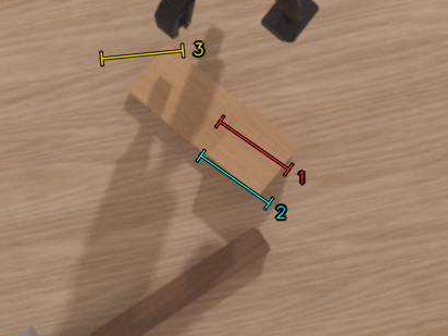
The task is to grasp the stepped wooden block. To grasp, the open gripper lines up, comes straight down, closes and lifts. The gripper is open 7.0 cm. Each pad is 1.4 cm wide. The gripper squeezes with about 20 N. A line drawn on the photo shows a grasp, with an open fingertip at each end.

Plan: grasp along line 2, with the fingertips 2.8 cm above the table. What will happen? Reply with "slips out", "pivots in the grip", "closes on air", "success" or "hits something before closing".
success
